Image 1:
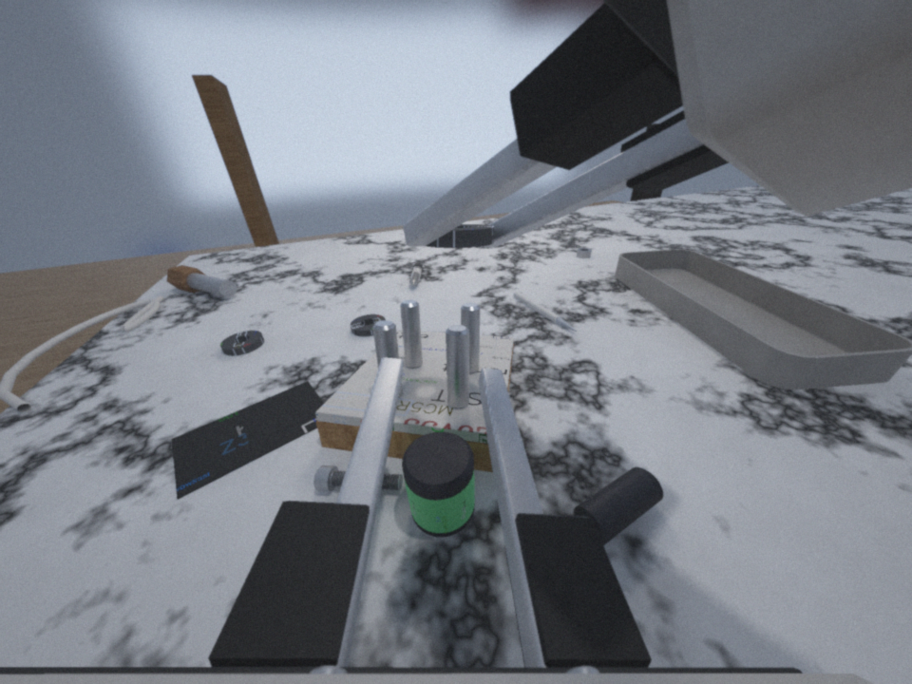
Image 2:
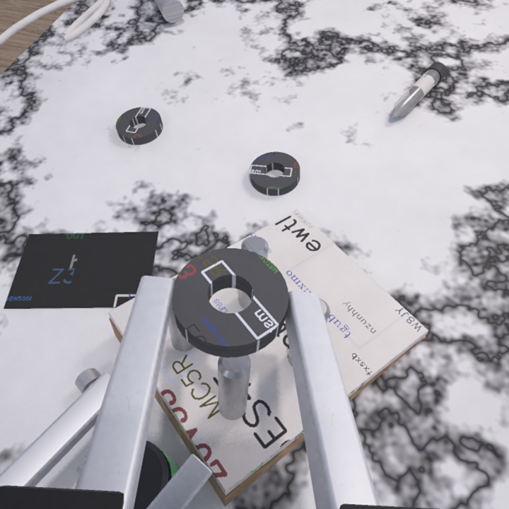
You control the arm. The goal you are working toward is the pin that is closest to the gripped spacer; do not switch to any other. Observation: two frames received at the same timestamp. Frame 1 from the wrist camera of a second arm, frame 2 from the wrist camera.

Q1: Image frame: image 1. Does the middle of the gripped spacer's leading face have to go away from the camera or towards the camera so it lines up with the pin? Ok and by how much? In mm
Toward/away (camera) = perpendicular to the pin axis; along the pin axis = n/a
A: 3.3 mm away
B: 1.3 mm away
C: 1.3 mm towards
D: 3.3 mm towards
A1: A

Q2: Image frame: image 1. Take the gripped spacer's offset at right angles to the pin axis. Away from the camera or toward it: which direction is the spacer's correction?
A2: Away from the camera.

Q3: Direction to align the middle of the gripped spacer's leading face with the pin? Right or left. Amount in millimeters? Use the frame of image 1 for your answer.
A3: 0.2 mm left
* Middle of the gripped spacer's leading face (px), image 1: (456, 243)
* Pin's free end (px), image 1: (457, 327)
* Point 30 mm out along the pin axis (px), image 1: (456, 271)
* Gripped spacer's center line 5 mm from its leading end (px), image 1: (456, 231)
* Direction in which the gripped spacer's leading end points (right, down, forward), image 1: [0.01, 0.91, 0.41]
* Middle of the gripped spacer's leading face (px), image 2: (230, 306)
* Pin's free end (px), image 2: (234, 361)
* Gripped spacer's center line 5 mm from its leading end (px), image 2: (230, 297)
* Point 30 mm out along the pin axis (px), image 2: (236, 321)
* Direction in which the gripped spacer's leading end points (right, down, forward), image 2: [-0.05, 0.62, 0.79]
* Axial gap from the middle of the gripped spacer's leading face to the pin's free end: 43.6 mm
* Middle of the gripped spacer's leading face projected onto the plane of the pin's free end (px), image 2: (229, 367)
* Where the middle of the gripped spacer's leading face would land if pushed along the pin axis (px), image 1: (457, 330)
